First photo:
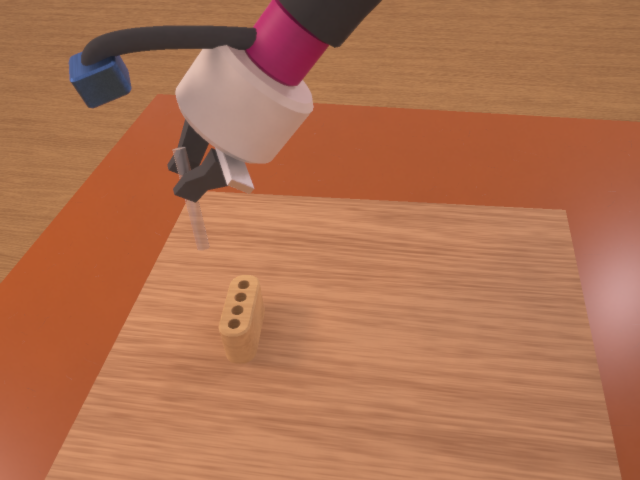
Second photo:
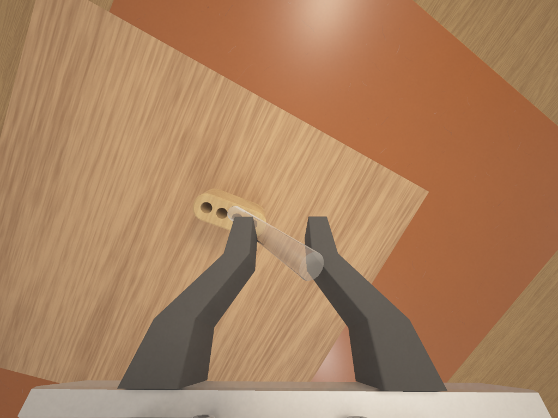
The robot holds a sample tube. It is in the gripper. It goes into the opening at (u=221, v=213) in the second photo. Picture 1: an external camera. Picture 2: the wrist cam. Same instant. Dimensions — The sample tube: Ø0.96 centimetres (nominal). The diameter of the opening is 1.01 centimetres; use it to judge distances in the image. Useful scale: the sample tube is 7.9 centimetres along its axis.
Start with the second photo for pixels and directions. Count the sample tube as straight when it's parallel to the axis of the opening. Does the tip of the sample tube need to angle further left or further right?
Further right
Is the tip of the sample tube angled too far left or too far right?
Too far left
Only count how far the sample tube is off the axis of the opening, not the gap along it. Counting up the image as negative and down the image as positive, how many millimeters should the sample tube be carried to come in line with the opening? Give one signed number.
+13.9 mm
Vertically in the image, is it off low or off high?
High
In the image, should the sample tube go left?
Yes
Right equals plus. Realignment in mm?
-18.5 mm
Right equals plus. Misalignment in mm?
18.5 mm
